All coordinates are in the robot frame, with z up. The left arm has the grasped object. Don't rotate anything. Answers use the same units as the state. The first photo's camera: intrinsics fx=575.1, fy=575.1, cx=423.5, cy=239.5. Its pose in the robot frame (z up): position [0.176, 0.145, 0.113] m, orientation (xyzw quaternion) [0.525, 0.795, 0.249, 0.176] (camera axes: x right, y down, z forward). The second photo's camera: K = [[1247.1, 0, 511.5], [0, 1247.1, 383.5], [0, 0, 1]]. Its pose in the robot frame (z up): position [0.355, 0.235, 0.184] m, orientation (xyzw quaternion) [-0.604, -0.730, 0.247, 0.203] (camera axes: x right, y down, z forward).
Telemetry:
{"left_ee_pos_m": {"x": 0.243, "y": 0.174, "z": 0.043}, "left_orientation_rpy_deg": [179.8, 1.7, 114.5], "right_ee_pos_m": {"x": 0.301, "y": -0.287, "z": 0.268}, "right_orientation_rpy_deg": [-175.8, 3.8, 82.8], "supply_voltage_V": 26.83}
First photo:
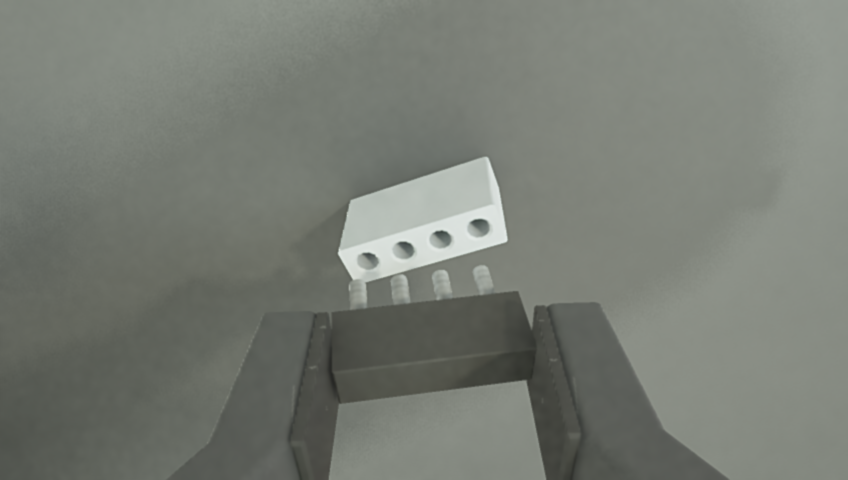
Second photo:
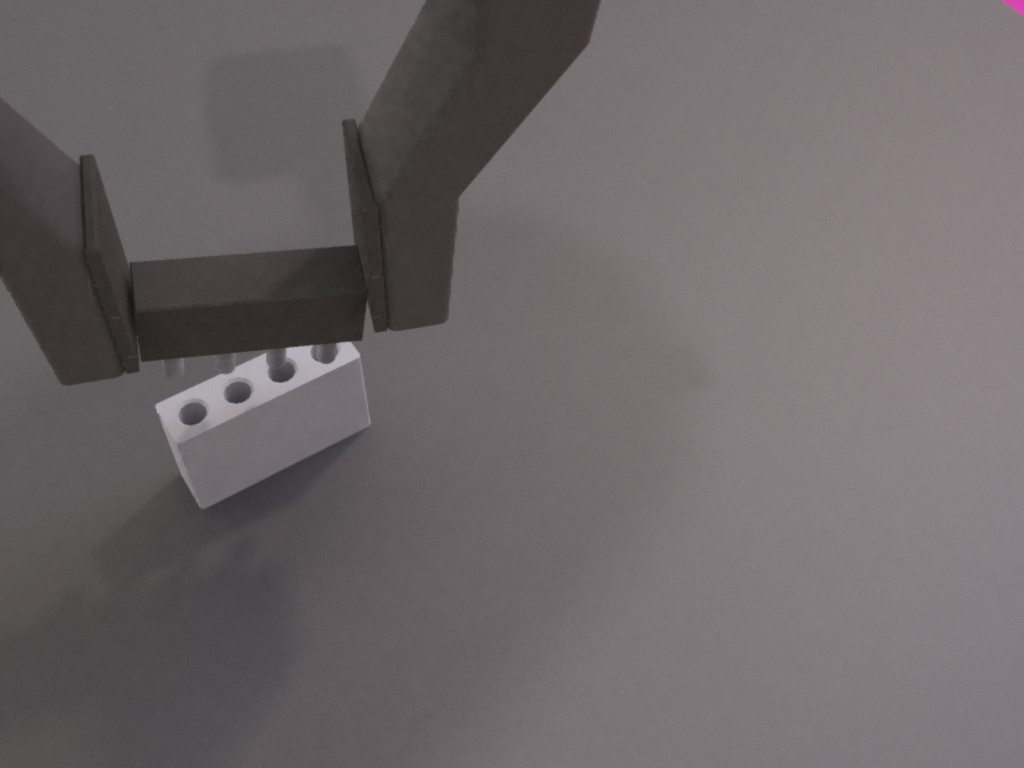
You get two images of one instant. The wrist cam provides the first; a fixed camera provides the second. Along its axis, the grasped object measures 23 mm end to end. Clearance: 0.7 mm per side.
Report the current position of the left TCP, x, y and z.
{"x": 0.243, "y": 0.174, "z": 0.043}

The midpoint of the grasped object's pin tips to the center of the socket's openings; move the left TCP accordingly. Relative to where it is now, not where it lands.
{"x": -0.002, "y": -0.001, "z": -0.007}

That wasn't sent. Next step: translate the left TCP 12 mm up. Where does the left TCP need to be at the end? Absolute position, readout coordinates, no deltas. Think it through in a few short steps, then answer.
Now at {"x": 0.243, "y": 0.174, "z": 0.043}
Move by {"x": 0.000, "y": 0.000, "z": 0.012}
x: 0.243 + 0.000 = 0.243
y: 0.174 + 0.000 = 0.174
z: 0.043 + 0.012 = 0.055
Answer: {"x": 0.243, "y": 0.174, "z": 0.055}
